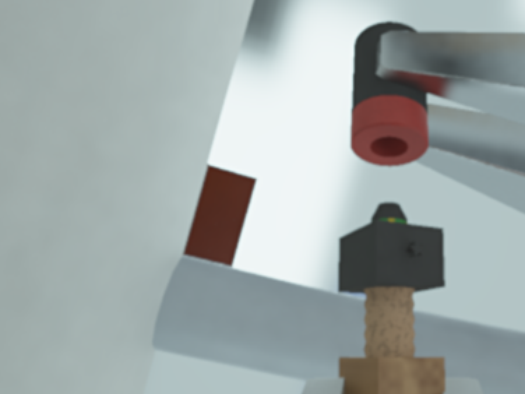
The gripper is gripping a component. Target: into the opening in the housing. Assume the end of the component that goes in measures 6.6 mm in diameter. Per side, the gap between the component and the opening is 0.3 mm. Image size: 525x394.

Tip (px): (388, 204)
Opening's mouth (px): (389, 147)
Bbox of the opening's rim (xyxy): [370, 136, 408, 157]
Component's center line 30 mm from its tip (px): (389, 381)
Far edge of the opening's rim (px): (389, 157)
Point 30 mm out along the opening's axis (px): (388, 303)
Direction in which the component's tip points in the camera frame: [-0.01, -0.97, 0.24]
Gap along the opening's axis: 0.0119 m
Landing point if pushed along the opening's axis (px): (389, 147)
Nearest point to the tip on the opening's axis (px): (389, 204)
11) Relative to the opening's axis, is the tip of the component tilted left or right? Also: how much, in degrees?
0°
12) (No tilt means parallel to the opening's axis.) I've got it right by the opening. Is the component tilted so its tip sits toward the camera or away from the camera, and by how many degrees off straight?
Tip toward the camera, 10°
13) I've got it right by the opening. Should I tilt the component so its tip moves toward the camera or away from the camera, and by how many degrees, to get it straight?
Tip away from the camera, 10°
